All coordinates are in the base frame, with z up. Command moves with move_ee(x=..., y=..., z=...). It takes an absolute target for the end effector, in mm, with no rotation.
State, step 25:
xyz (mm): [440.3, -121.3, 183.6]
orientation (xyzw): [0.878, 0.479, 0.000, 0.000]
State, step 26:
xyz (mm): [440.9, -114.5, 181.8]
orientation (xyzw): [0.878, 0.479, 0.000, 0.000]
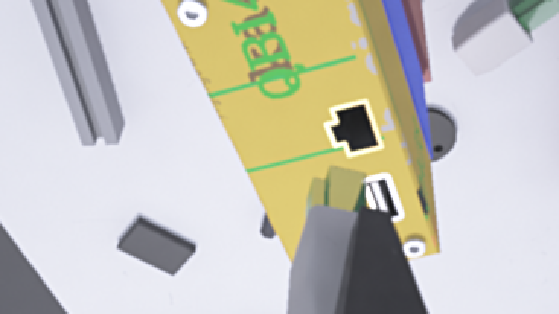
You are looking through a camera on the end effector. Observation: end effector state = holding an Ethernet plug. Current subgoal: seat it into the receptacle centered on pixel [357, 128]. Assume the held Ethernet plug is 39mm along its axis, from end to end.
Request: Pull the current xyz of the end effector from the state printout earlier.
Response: [440.9, -114.5, 181.8]
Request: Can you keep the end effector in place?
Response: move_ee(x=440.9, y=-114.5, z=181.8)
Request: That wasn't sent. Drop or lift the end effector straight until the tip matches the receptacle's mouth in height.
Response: move_ee(x=440.9, y=-114.5, z=149.5)
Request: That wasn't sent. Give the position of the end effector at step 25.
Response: [440.3, -121.3, 183.6]
